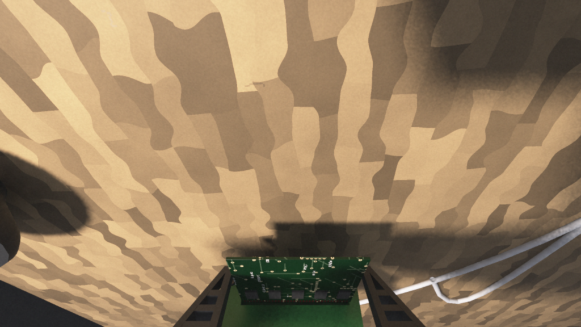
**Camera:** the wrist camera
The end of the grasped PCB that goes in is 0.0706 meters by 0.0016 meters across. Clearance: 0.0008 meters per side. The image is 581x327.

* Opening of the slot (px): (295, 302)
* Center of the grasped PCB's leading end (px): (296, 300)
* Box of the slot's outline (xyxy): [240, 300, 349, 305]
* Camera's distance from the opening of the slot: 20.6 cm
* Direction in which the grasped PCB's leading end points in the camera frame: [0.00, 0.69, 0.73]
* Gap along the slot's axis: 3.9 mm
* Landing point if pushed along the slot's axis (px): (296, 302)

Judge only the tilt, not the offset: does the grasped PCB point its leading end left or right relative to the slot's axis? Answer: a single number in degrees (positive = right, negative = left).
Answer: 0

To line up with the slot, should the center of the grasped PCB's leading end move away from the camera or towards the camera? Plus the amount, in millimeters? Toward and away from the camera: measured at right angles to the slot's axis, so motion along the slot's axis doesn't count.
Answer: Away, 0.1 mm

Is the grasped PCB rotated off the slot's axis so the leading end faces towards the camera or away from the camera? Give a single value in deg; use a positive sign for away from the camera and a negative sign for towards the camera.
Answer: 0
